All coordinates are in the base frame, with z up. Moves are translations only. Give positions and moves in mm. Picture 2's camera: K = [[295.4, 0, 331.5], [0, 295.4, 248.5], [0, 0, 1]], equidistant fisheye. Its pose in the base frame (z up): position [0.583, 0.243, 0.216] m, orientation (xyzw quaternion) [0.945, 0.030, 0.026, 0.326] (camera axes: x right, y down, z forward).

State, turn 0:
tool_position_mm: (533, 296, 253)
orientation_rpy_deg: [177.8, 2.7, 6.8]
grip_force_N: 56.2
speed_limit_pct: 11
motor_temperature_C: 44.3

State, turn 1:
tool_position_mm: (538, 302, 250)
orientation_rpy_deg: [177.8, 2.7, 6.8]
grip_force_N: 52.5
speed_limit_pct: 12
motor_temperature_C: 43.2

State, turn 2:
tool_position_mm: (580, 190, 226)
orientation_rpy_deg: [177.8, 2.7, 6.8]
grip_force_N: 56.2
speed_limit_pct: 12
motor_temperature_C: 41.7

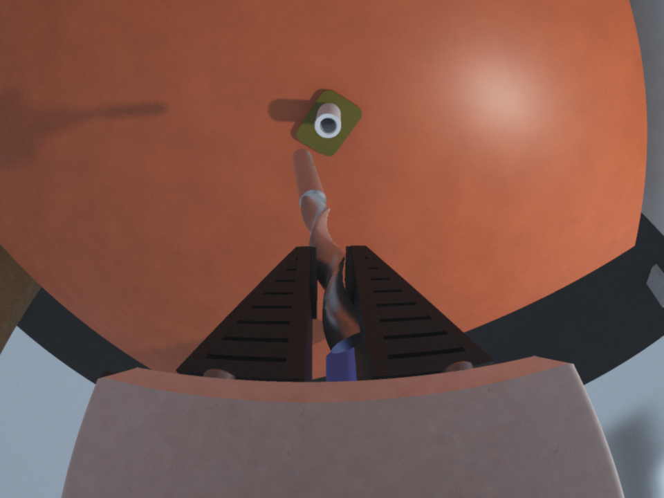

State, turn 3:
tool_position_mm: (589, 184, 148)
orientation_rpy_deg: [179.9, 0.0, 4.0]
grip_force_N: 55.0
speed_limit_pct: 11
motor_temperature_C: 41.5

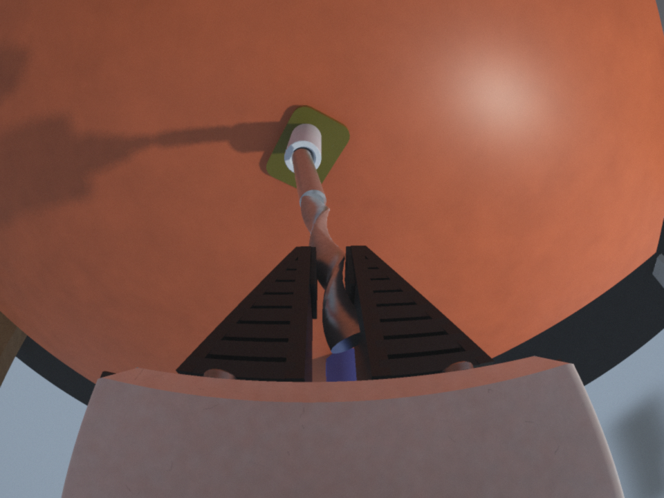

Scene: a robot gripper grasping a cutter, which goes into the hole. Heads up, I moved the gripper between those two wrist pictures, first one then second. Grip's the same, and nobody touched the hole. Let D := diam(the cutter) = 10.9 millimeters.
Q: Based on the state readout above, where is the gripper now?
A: (589, 184, 148)

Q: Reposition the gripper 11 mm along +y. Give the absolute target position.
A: (589, 195, 148)
